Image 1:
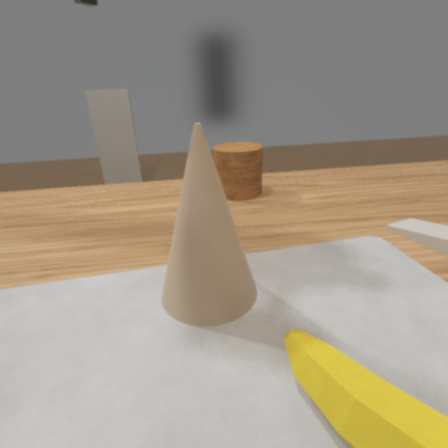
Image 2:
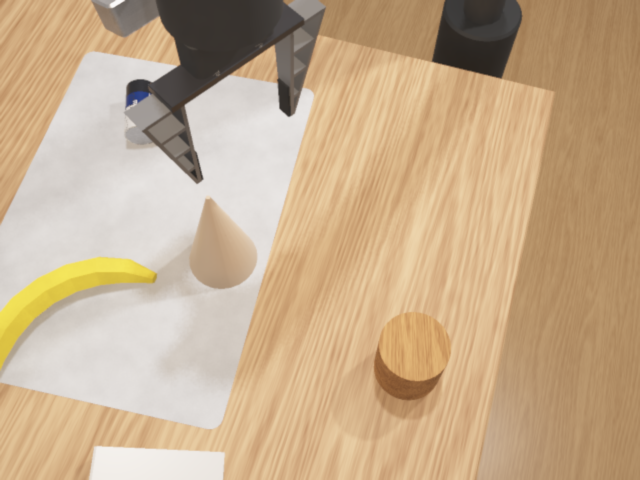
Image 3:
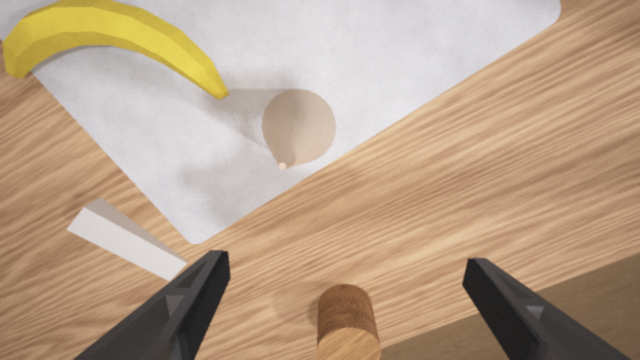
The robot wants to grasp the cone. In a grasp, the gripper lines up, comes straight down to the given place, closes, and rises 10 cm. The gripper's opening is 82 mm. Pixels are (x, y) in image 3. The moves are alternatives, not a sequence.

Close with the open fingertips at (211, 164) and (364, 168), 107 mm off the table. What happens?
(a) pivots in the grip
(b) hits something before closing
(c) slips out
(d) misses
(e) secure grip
e

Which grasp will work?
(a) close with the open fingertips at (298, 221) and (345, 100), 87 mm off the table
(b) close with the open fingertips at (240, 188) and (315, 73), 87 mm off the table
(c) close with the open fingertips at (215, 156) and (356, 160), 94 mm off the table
(c)

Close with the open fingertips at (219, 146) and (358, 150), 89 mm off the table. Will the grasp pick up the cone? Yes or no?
Yes

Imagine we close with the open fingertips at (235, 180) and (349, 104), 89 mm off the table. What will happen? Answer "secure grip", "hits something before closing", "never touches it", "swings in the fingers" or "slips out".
secure grip
